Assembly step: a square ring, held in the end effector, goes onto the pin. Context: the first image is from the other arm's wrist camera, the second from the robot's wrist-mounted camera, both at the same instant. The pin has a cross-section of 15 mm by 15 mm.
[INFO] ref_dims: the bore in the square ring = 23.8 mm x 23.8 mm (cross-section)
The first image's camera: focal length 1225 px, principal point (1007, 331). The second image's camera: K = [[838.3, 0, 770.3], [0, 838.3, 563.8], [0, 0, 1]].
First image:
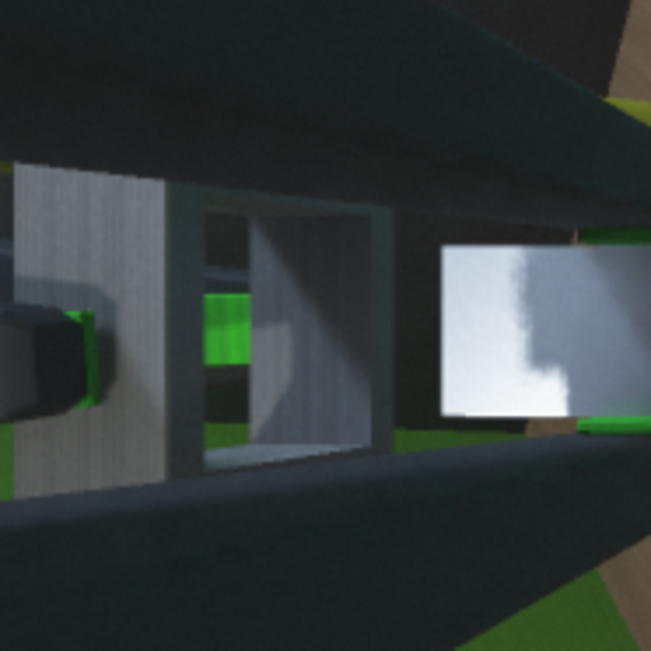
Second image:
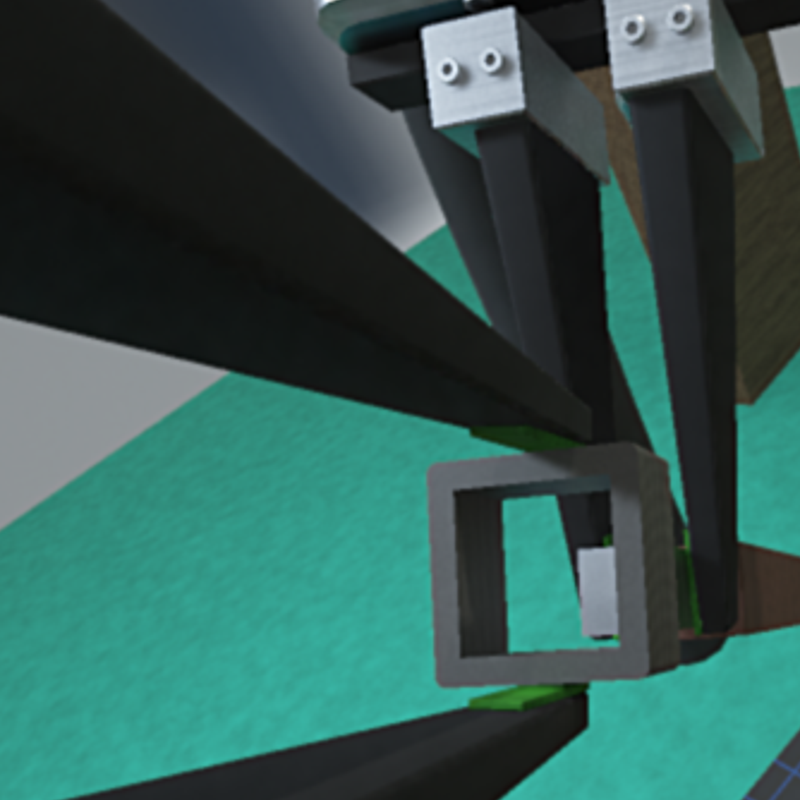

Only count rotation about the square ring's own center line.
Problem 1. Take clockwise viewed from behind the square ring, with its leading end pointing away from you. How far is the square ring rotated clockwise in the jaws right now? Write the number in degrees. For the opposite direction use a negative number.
-4
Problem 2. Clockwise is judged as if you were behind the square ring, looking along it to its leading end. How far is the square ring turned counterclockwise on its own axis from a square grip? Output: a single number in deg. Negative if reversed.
4
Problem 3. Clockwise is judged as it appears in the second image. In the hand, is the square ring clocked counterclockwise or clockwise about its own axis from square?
Counterclockwise
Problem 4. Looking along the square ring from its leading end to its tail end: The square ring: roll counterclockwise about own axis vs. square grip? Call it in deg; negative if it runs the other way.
-4
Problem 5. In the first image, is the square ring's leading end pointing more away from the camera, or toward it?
Toward
